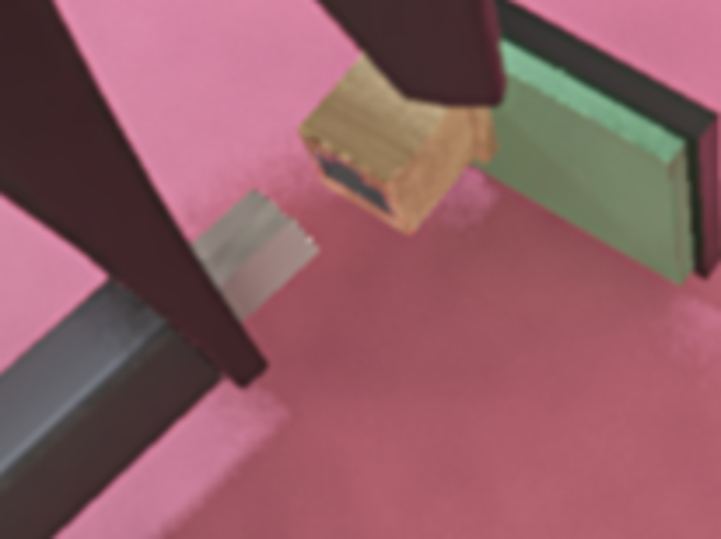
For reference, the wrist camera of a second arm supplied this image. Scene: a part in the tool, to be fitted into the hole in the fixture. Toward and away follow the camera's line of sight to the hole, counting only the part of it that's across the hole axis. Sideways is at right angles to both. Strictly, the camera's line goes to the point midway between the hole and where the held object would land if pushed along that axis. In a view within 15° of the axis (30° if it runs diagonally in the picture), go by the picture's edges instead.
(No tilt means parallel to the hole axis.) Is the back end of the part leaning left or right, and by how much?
Left, 7°

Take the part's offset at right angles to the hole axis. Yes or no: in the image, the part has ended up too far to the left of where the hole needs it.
Yes

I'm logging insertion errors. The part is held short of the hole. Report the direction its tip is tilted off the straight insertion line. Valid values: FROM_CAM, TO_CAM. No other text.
TO_CAM
